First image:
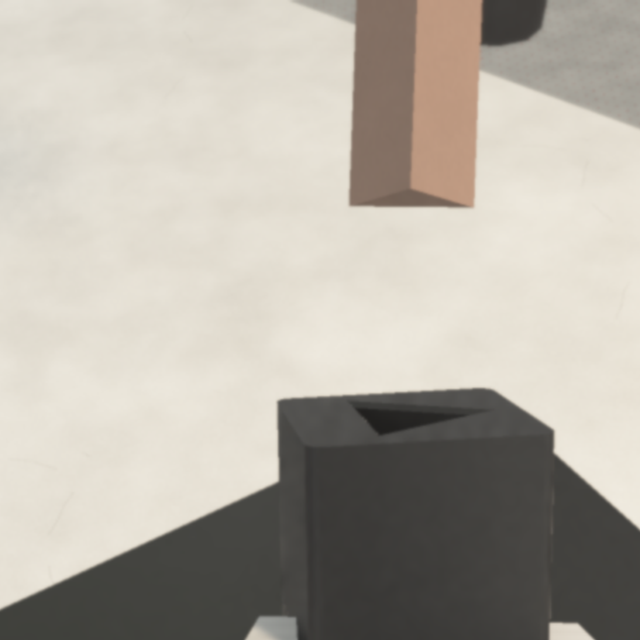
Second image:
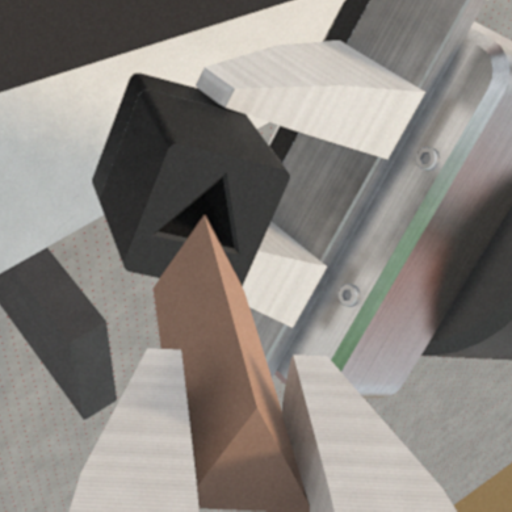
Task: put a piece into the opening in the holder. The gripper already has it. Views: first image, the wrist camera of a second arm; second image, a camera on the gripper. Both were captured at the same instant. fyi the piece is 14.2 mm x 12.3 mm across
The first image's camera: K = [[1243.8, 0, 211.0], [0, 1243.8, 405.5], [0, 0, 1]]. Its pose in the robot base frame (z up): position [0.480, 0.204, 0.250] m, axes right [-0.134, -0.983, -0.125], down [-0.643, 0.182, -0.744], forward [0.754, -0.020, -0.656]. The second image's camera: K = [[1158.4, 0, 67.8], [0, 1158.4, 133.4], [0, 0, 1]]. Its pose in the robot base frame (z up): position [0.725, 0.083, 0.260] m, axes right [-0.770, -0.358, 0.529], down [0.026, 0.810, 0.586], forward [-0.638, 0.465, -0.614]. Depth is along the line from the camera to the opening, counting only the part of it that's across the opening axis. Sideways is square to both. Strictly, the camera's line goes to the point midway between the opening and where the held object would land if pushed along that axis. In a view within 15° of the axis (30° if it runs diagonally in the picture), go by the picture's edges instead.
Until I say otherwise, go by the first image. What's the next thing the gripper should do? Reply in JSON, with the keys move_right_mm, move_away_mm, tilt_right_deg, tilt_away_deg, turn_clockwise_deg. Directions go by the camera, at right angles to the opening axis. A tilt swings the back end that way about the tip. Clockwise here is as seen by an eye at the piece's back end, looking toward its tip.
{"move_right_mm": -0.5, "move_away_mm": -8.7, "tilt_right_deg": -2, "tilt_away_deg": -13, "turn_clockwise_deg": 16}
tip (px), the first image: (410, 201)
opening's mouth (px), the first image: (406, 414)
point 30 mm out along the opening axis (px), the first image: (405, 130)
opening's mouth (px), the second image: (206, 221)
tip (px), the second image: (200, 265)
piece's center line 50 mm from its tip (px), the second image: (241, 436)
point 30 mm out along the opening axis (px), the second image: (258, 317)
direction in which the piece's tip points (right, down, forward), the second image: [0.02, -0.28, 0.96]
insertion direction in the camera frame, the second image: [-0.15, -0.41, 0.90]
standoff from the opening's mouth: 22.3 mm
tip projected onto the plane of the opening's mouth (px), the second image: (167, 198)
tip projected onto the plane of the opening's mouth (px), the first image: (411, 397)
